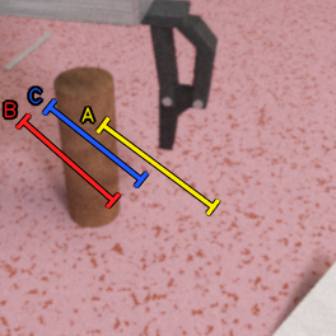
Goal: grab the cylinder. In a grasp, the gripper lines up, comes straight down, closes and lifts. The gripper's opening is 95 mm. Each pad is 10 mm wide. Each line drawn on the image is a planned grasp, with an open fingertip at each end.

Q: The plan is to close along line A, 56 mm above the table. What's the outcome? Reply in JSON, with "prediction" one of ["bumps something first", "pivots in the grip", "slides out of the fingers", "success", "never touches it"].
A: {"prediction": "bumps something first"}
